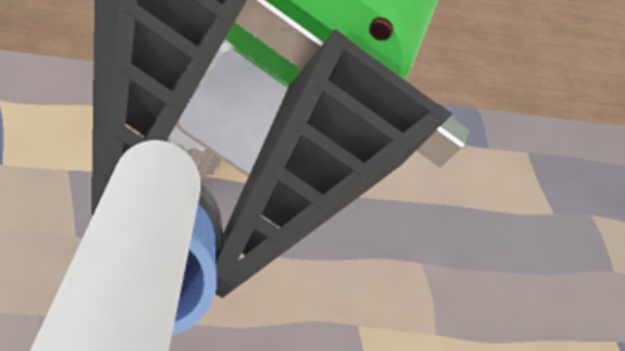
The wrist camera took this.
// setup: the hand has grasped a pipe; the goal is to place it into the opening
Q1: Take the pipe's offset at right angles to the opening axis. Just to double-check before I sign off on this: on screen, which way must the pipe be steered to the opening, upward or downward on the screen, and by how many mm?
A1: Downward, 15.4 mm

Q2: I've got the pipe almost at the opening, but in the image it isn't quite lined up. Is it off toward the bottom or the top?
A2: top

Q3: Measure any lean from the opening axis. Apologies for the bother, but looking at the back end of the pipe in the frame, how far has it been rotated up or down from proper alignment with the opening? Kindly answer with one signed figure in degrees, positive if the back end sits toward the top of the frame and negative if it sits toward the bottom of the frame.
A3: -4°

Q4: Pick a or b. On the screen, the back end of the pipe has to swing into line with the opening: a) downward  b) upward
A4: b

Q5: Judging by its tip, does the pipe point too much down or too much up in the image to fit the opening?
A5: up

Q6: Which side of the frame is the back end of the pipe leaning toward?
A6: Left
